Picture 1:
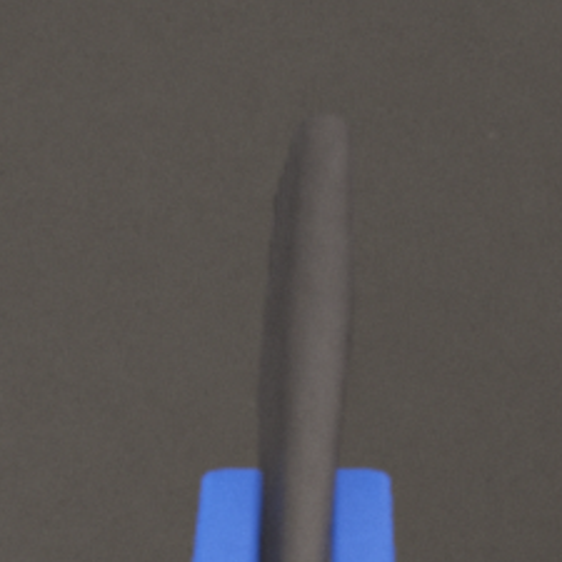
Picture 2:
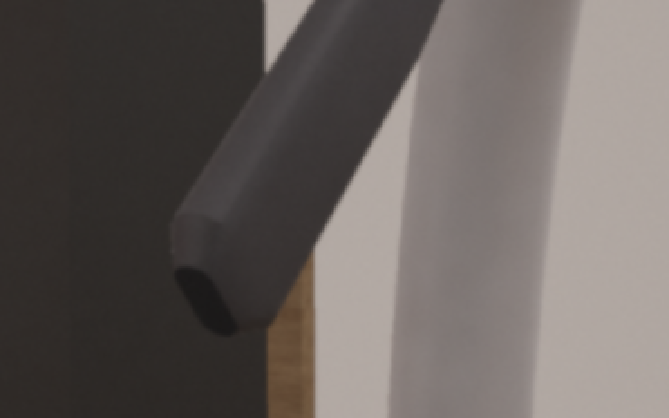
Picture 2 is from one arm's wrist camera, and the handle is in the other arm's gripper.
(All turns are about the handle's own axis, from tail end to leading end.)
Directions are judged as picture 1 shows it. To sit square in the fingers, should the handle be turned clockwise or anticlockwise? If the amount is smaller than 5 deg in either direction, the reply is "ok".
Anticlockwise

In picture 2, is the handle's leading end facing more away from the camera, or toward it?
Toward

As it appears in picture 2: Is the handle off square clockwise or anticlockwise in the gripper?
Anticlockwise
